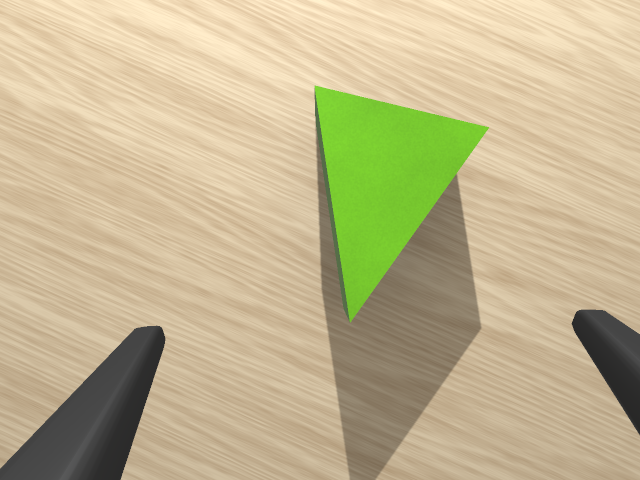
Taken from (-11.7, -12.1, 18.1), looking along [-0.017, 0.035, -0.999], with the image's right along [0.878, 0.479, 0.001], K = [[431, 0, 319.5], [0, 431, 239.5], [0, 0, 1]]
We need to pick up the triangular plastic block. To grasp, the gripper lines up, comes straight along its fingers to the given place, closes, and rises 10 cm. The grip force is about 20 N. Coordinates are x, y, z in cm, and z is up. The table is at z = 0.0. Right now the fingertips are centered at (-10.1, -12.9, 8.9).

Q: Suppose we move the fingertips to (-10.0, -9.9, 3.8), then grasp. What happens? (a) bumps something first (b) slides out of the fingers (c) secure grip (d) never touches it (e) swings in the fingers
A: b

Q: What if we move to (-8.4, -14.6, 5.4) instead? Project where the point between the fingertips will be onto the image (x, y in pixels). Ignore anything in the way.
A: (376, 383)

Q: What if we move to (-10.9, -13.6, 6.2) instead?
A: (318, 316)

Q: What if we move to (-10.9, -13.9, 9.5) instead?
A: (310, 351)
